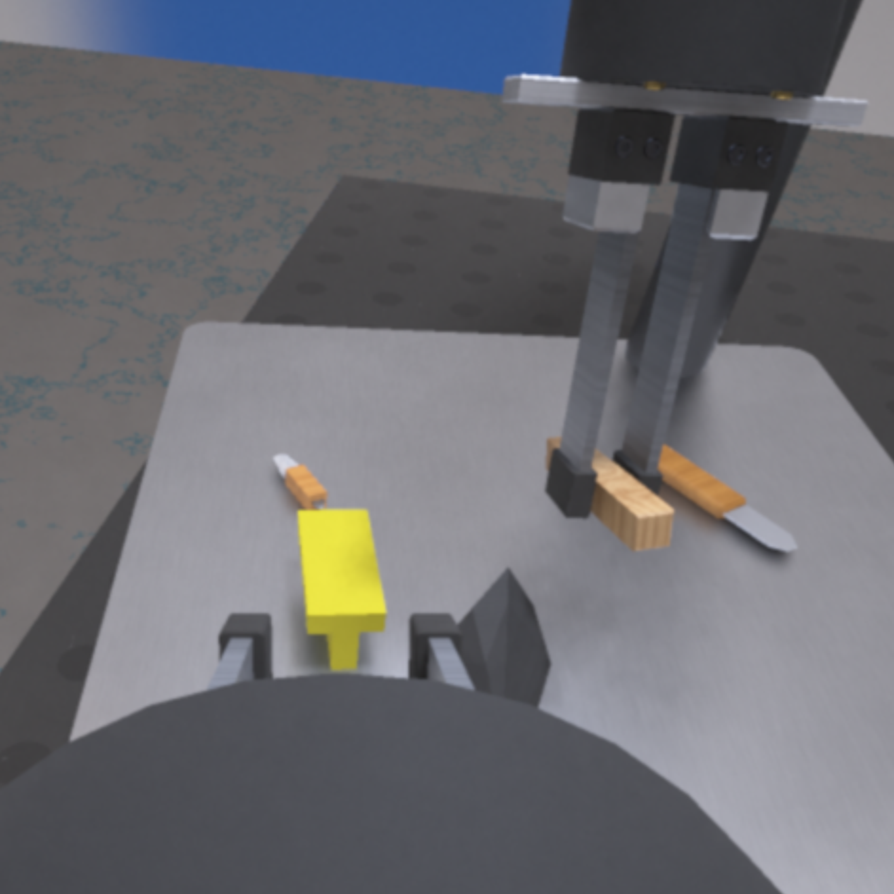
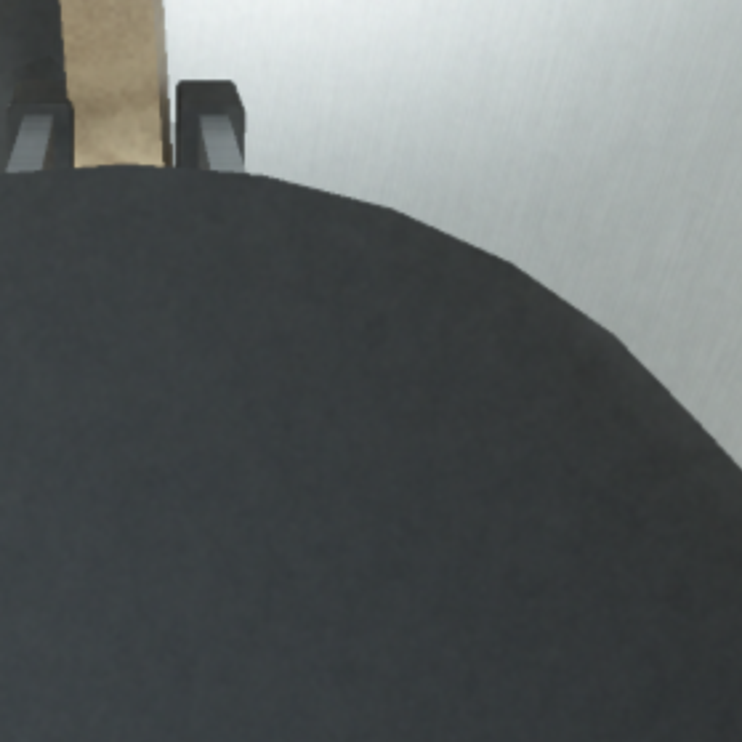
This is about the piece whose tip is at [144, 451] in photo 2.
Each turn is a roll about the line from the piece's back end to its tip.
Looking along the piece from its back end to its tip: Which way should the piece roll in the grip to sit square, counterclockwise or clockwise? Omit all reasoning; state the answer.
Counterclockwise
